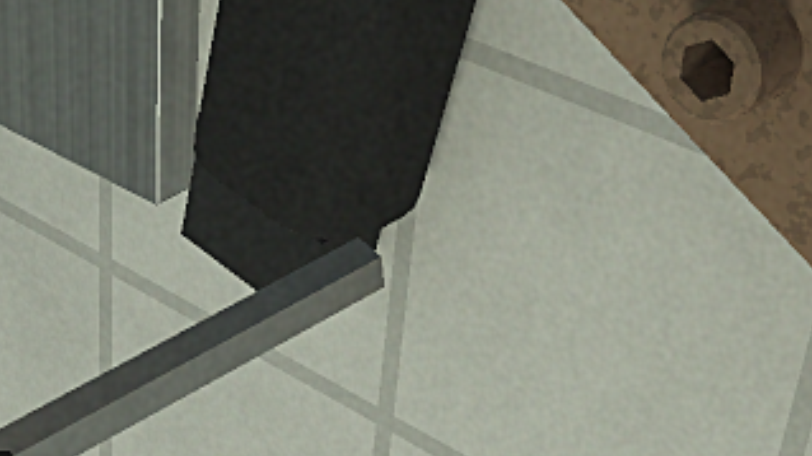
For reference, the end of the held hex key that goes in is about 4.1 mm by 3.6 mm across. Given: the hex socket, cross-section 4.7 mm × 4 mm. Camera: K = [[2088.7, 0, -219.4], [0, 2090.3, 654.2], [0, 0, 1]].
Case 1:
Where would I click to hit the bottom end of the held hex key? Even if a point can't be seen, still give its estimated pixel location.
(364, 265)

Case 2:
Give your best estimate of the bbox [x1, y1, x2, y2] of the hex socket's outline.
[680, 40, 734, 100]

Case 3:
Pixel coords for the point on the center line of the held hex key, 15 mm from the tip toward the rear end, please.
(191, 359)

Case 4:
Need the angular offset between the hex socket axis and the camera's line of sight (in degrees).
40 degrees

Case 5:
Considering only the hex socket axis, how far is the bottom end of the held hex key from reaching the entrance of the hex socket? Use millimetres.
34.7 mm

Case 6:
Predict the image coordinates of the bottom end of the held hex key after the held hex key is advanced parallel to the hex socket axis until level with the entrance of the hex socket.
(712, 77)

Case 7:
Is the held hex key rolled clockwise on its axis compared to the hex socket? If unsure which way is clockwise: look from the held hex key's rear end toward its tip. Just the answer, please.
No

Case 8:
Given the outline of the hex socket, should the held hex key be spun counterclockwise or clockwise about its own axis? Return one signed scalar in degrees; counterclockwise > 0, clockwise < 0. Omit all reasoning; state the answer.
-12

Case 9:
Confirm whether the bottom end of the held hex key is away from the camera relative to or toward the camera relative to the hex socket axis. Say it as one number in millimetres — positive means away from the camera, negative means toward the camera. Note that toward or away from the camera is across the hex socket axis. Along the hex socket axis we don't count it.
-0.2
